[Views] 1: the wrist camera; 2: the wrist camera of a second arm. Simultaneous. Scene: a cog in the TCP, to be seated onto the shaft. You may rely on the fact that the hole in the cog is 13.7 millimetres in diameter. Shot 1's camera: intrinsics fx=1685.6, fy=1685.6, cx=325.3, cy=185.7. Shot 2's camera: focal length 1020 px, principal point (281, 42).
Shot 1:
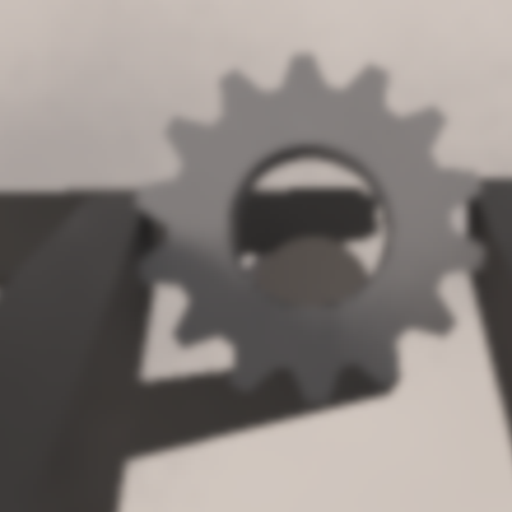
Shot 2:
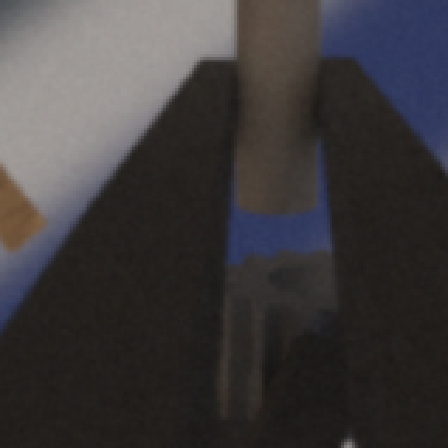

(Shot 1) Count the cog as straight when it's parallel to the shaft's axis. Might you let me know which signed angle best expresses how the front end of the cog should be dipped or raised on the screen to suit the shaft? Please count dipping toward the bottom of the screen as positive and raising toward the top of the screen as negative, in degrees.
+2°
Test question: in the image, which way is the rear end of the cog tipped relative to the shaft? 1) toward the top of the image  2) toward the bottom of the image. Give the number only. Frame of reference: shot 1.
2
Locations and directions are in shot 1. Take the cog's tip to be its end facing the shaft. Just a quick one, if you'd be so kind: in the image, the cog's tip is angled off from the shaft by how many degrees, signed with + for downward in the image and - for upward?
-2°
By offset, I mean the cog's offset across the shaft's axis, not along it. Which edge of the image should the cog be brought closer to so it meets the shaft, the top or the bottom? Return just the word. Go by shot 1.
bottom
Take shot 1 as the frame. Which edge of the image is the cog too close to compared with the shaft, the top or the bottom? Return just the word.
top
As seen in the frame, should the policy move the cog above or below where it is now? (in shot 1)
Below
